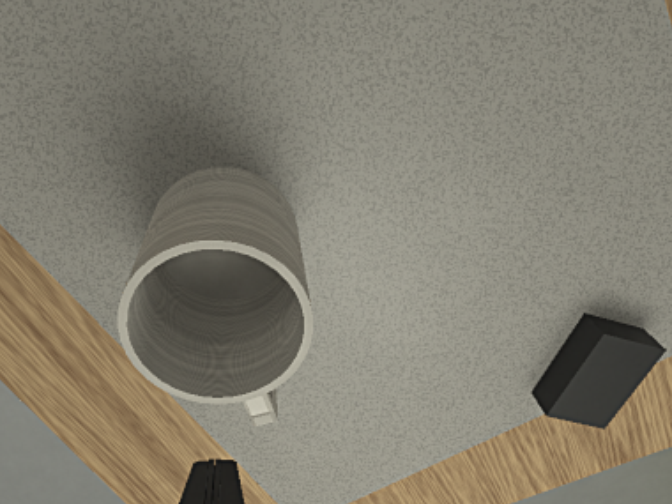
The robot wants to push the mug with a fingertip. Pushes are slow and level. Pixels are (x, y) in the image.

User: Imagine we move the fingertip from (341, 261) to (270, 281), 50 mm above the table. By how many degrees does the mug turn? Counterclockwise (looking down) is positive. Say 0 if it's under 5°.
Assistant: 0
